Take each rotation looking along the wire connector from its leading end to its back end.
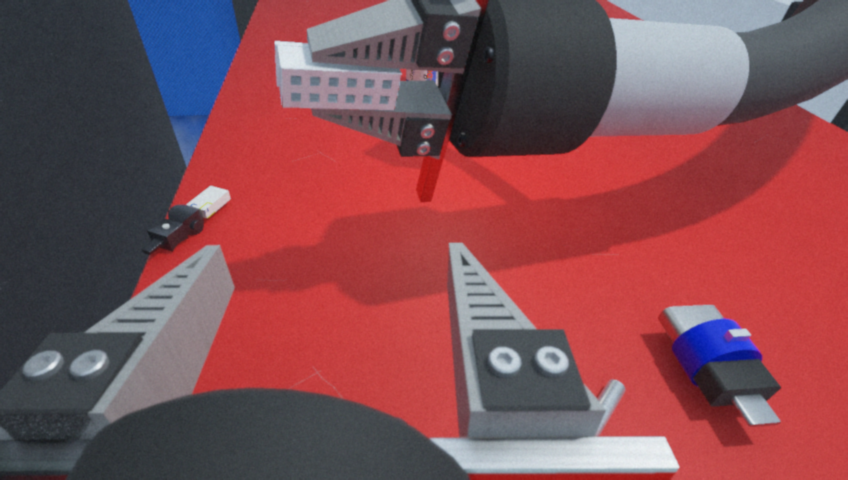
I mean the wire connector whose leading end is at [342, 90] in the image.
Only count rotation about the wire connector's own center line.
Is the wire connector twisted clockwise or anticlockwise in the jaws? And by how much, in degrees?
2° clockwise
